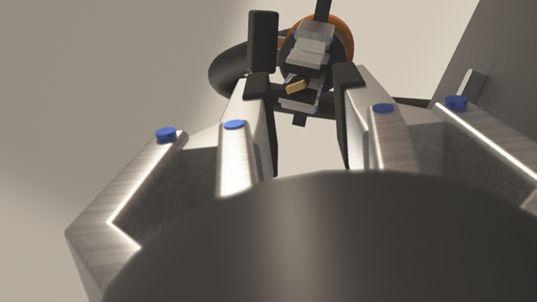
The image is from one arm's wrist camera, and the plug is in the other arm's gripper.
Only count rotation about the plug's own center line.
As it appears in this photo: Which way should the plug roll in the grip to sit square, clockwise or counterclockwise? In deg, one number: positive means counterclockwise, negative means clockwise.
-32

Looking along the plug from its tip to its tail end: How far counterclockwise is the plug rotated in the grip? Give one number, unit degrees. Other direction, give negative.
32
